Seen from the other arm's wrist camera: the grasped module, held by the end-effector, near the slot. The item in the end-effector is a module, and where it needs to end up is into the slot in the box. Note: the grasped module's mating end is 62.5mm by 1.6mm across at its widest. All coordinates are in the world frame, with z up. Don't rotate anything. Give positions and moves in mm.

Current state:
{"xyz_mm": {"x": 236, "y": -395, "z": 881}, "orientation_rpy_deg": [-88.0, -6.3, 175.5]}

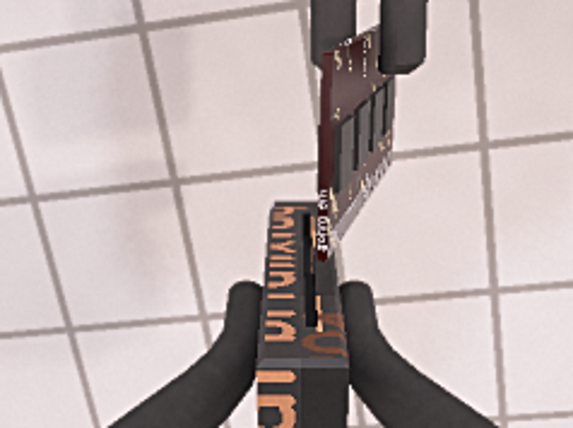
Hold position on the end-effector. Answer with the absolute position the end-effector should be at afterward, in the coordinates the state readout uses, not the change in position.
{"x": 236, "y": -395, "z": 881}

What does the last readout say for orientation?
[-88.0, -6.3, 175.5]
